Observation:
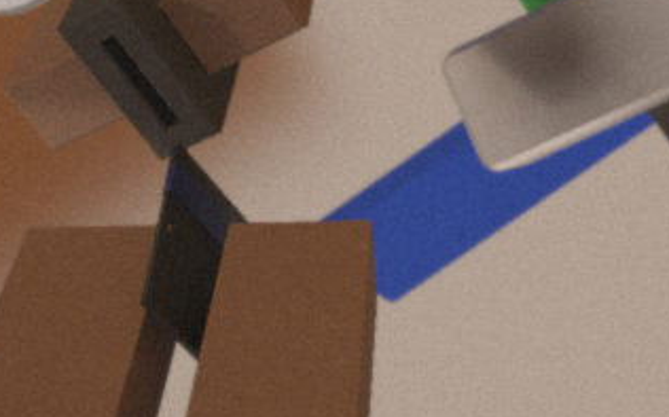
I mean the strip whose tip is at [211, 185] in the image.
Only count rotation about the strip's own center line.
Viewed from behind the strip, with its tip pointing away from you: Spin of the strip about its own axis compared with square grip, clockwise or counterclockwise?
counterclockwise
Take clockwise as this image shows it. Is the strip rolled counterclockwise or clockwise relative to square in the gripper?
counterclockwise
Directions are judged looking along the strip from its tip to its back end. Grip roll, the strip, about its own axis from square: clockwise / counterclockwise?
clockwise
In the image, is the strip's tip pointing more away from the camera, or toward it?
away
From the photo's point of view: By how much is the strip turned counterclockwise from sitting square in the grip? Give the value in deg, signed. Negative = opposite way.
+31
